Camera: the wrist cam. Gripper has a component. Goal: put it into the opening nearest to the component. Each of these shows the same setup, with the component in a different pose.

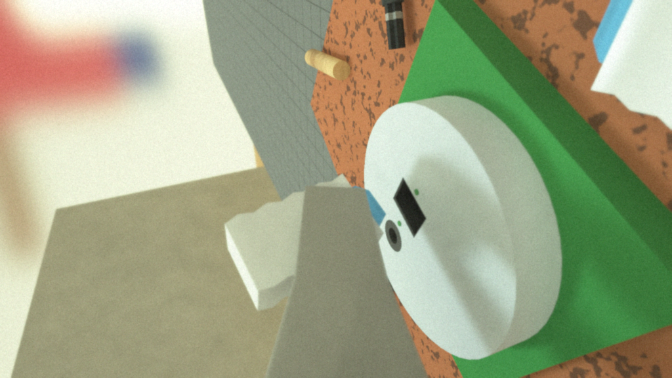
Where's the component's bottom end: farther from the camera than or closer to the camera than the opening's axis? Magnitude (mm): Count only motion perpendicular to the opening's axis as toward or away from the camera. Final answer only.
5 mm closer
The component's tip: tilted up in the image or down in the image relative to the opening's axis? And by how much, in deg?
8° up
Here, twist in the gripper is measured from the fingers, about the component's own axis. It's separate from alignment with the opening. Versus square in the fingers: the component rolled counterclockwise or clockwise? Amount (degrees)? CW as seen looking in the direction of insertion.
7° clockwise
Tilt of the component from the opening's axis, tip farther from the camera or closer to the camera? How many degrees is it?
5° farther
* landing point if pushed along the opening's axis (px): (413, 197)

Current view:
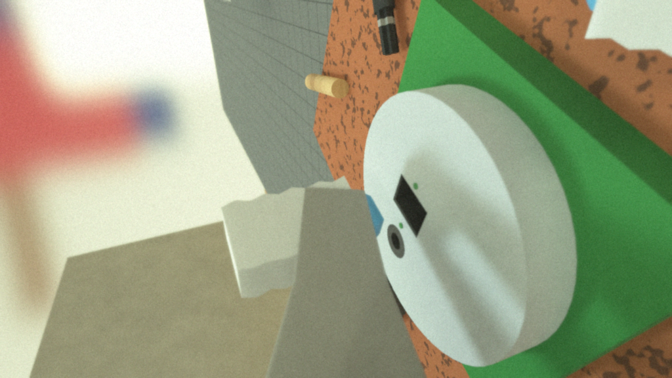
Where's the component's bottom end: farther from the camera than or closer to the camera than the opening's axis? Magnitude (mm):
0 mm
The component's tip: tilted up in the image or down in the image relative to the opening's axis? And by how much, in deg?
0°
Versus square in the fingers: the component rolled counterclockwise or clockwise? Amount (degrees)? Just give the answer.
0°
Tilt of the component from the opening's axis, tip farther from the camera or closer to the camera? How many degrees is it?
0°
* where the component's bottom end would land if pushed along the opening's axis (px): (408, 205)

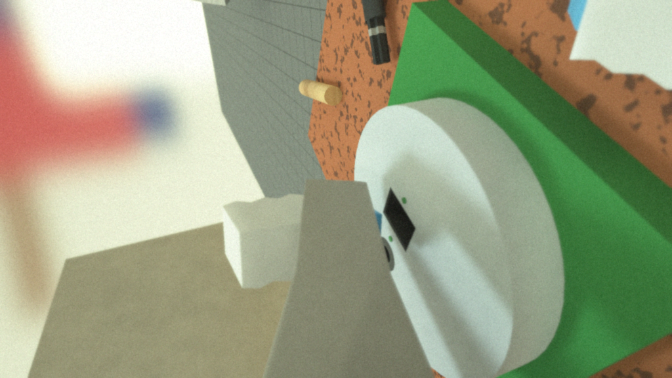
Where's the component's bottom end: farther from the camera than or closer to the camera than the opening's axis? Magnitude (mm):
2 mm farther
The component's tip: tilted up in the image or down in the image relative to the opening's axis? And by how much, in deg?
4° down
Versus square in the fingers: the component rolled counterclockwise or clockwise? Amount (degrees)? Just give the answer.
30° counterclockwise
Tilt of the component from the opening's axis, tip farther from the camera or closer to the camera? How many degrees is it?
8° farther
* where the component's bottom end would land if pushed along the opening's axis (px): (393, 214)

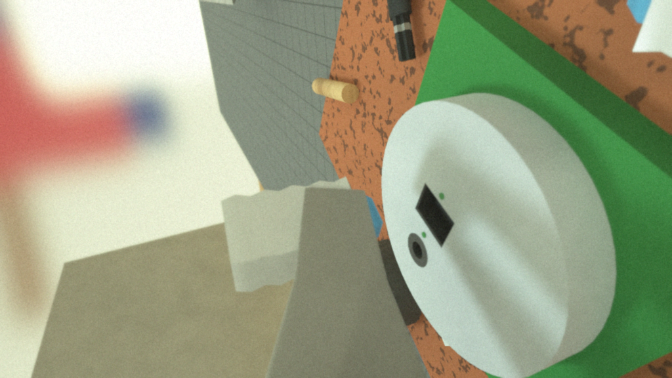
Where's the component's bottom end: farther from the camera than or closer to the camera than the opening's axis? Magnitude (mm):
2 mm farther
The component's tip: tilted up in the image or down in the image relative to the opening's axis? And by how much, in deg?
5° down
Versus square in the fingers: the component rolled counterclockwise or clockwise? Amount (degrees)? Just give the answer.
0°
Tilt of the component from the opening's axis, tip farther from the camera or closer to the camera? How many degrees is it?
3° closer
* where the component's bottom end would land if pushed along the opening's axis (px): (425, 202)
